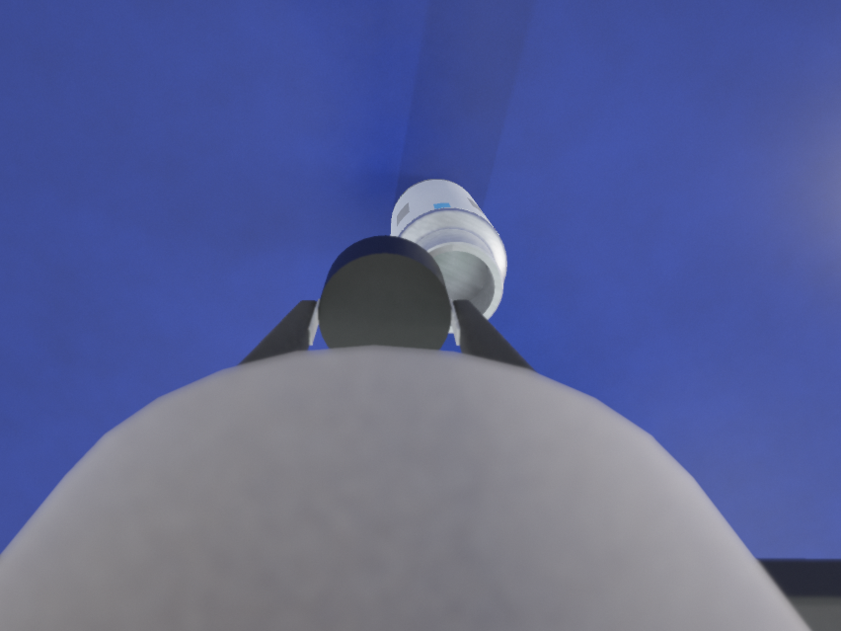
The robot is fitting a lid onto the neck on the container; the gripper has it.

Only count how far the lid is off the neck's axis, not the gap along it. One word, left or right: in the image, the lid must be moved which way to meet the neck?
right

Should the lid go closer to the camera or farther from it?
Farther
